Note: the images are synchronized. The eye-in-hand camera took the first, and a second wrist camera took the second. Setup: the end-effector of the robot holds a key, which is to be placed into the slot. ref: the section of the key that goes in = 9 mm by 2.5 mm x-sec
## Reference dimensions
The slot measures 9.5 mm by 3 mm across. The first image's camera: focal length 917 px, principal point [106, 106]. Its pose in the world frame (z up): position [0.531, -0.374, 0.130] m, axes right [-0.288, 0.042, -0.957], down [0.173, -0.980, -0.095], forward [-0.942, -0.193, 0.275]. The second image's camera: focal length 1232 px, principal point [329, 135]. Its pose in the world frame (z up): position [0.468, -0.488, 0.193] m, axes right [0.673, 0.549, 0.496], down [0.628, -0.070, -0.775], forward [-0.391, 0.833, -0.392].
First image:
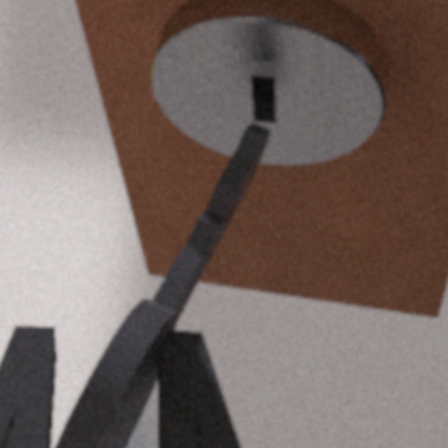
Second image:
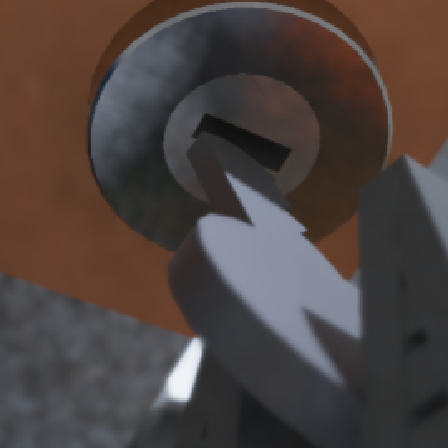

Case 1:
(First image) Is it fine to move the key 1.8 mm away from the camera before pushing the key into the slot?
No. That move goes the wrong way. Tilt the key's back end 14.5 degrees right, pivoting on its tip. Twist it 10.0 degrees counterclockwise, as seen from its back end. Move the key 1.8 mm toward the camera. Then guide it straight in.
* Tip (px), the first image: [260, 131]
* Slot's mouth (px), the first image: [264, 99]
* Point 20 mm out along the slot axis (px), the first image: [238, 237]
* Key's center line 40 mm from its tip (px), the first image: [107, 419]
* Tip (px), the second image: [227, 156]
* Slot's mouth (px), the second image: [242, 143]
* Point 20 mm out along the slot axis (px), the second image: [260, 269]
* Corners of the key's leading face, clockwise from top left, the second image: [223, 138], [247, 153], [231, 174], [208, 160]
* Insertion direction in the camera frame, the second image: [-0.13, -0.51, 0.85]
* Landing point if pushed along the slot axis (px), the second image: [225, 136]
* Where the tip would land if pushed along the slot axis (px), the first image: [264, 108]
